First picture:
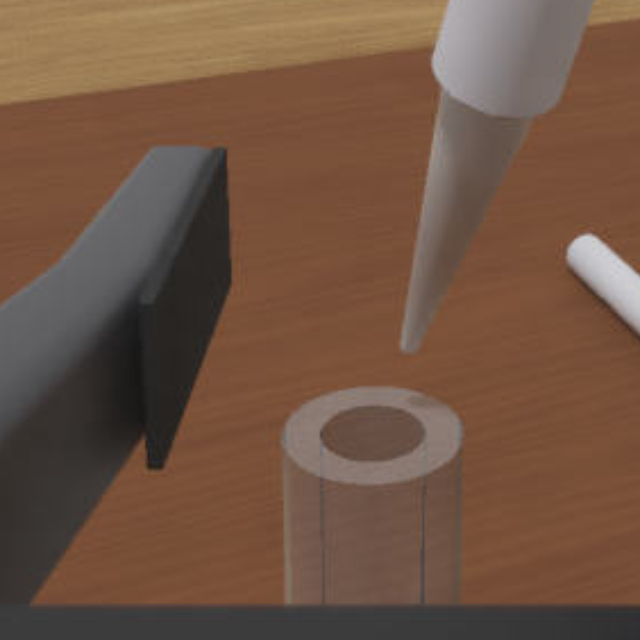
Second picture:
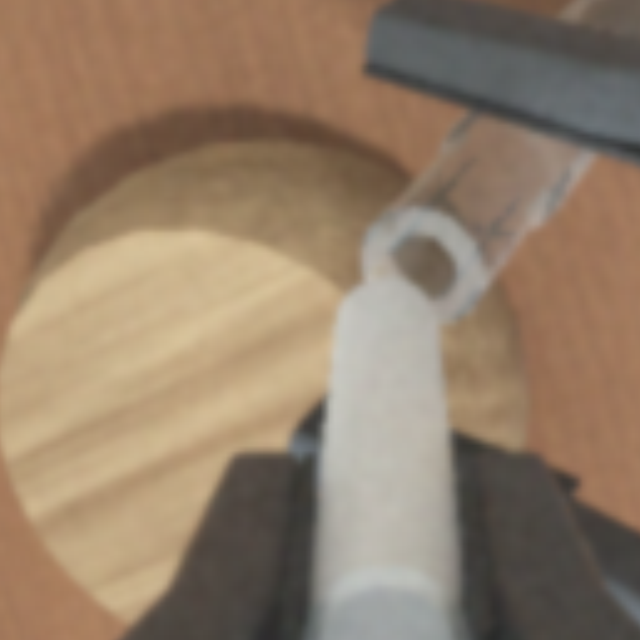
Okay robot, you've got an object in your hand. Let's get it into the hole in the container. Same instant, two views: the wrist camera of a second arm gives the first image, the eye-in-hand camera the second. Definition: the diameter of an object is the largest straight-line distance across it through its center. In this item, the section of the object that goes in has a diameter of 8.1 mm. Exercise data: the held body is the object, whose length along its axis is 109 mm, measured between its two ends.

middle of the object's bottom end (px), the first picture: (408, 346)
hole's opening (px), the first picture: (372, 432)
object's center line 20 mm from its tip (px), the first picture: (464, 175)
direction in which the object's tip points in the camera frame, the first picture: [-0.25, 0.81, 0.53]
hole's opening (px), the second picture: (421, 267)
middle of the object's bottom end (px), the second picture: (386, 260)
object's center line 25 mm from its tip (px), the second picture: (386, 313)
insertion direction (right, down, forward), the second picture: [0.33, -0.37, 0.87]
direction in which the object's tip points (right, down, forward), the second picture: [0.00, -0.23, 0.97]
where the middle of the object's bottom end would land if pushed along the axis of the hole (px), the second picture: (405, 239)
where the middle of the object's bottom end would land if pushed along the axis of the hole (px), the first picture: (408, 416)
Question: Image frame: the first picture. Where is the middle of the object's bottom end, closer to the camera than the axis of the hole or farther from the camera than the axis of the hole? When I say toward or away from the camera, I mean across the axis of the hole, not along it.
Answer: farther
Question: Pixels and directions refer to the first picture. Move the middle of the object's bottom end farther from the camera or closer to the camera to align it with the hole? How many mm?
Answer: 2.6 mm closer
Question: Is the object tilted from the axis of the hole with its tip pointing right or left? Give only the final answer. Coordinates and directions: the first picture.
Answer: left
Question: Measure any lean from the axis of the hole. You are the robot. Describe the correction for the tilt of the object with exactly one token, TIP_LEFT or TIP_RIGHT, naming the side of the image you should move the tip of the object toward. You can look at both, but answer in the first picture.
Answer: TIP_RIGHT
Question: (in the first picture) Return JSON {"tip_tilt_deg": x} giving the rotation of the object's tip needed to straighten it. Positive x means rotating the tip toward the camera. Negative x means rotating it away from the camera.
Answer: {"tip_tilt_deg": 17}
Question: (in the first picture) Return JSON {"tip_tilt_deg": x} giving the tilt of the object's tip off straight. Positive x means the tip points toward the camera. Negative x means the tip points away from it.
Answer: {"tip_tilt_deg": -17}
